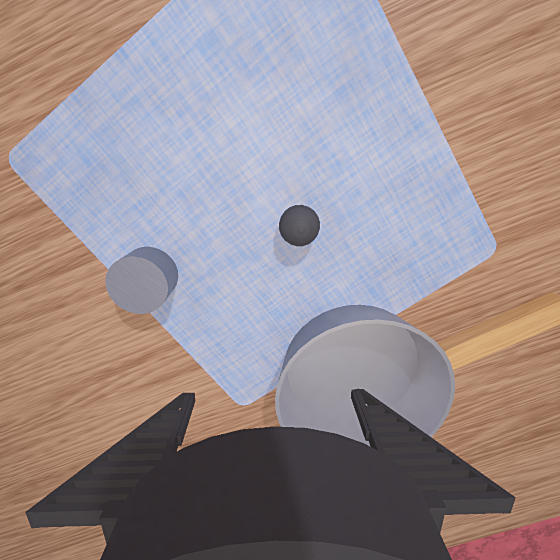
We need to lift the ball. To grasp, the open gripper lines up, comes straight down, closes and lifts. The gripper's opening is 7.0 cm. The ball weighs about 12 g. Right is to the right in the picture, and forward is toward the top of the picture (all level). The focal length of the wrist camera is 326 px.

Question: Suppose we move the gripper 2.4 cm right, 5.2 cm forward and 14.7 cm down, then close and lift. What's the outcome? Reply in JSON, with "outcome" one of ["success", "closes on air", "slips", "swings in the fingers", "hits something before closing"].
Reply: {"outcome": "success"}

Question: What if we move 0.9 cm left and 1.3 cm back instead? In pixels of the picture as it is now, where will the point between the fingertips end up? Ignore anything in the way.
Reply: (254, 418)

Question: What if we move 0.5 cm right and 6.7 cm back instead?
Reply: (283, 500)

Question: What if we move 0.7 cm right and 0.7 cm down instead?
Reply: (288, 384)

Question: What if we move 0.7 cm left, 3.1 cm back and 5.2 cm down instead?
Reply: (262, 378)
